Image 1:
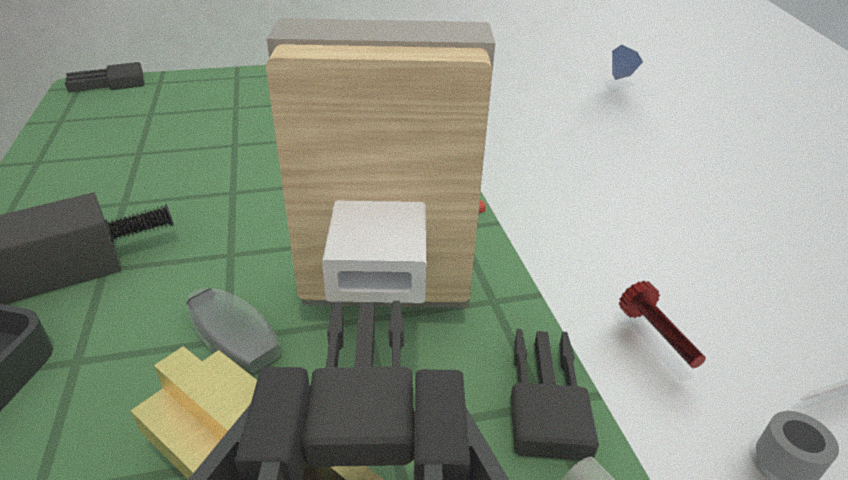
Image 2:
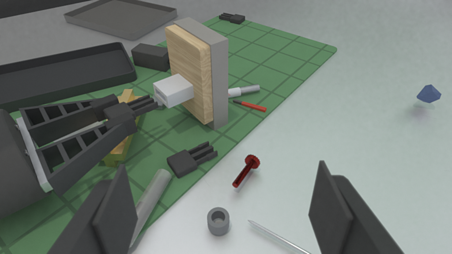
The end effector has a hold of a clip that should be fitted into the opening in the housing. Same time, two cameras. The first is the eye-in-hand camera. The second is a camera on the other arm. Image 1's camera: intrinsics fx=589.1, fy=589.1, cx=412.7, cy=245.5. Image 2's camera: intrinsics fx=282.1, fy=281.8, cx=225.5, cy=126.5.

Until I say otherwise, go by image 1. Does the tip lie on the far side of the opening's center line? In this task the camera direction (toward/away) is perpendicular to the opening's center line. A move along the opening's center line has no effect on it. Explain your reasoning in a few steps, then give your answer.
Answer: Image 1: tip at (367, 310), opening at (374, 281)
Image 2: tip at (153, 100), opening at (160, 95)
Let g be the gap along the axis, d the offset away from image 1's camera, and s the offset to the right in image 1
s ≈ -1.2 mm
In image 1 it looks 7.6 mm out along the axis: 0.66 g + 0.75 d = 7.6
In image 2 it looks 8.1 mm out along the axis: 0.95 g + 0.21 d - 0.23 s = 8.1
Solving: g = 7.4 mm, d = 3.6 mm
So: yes
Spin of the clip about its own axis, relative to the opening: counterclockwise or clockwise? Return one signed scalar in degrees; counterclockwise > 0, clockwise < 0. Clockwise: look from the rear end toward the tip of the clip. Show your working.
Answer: Across its tip, its midline runs from (335, 310) to (400, 309)
Matched to the opening, that would run from (335, 310) to (400, 310)
So it's rolled about 1° counterclockwise
So: 1
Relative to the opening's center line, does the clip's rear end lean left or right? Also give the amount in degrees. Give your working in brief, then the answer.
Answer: Tip at (367, 310)
30 mm back along its center line: (361, 399)
If it were straight, that would be at (358, 402)
The difference has a component of 3.0 px right
At about 4.44 px/mm, that's 3.0 / 4.44 = 0.7 mm
Its rear end leans asin(0.7 / 30) = 1° that way, so its tip points left
So: right, 1°
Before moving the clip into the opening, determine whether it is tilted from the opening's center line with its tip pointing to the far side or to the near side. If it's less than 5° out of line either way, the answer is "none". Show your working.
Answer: If it were straight, the clip would be seen about 44° from end-on
It's seen about 42° from end-on
Its rear end leans 44 - 42 = 2° to the near side, so its tip points to the far side
So: none
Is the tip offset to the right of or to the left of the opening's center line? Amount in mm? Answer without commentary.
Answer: left, 1.2 mm
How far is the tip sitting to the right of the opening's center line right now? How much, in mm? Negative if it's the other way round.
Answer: -1.2
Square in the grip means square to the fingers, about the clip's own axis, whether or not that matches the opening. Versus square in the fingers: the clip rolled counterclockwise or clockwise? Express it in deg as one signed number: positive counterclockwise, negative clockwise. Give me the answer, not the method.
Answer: 1
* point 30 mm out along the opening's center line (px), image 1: (367, 366)
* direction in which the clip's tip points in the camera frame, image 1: [-0.02, -0.58, 0.81]
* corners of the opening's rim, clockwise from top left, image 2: (155, 87), (165, 97), (166, 103), (156, 94)
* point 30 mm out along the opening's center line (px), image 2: (131, 107)
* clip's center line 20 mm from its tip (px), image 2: (134, 108)
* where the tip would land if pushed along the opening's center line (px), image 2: (160, 97)
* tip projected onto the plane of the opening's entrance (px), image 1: (369, 291)
